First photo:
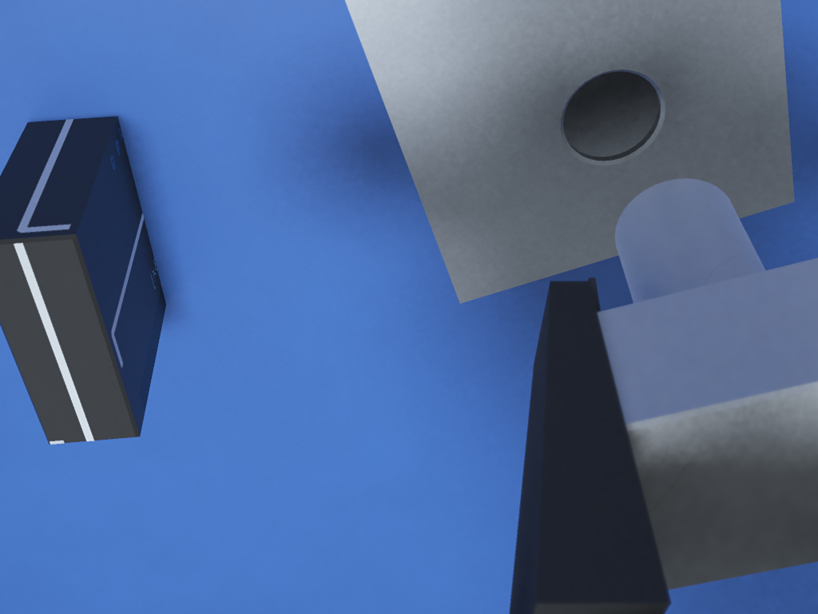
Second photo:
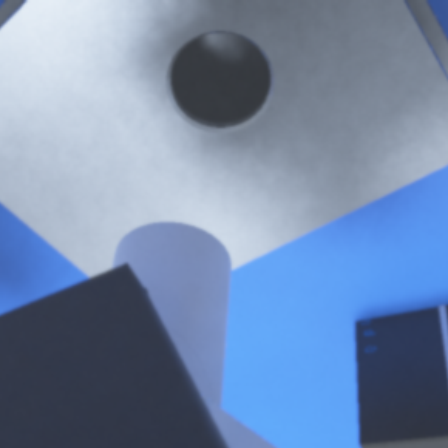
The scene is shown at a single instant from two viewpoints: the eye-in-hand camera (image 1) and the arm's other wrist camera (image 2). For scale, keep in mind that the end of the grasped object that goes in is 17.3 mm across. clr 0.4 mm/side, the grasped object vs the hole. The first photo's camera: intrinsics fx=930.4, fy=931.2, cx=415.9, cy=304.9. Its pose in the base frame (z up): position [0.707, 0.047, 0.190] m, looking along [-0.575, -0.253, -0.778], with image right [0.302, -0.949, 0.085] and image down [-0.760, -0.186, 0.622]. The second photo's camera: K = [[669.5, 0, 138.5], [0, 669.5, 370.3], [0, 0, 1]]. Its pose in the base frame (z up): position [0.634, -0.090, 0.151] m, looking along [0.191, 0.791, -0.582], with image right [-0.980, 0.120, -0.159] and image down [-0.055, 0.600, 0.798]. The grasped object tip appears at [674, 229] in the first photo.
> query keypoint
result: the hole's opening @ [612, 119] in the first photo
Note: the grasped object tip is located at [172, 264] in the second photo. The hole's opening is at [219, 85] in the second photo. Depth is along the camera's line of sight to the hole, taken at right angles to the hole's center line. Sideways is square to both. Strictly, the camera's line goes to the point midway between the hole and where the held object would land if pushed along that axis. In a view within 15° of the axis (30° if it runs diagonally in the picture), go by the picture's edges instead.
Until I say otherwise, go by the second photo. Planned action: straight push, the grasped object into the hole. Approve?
Not yet. Tilt the grasped object's rear end 2.1 degrees left and 3.8 degrees toward the camera, pivoting on its leading end. Move the grasped object 2.6 mm right and 3.8 mm toward the camera. Then guide it straight in.
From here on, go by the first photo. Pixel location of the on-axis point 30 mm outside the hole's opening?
[659, 207]
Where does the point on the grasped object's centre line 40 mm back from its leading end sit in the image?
[755, 430]
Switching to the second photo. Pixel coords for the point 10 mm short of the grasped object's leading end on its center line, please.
[165, 318]
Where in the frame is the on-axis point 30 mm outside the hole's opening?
[202, 192]
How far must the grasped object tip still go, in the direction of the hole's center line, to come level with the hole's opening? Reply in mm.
42.3 mm
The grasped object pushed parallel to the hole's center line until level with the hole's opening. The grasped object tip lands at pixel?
[202, 102]
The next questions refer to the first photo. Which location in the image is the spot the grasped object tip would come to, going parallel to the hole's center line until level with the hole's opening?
[604, 99]
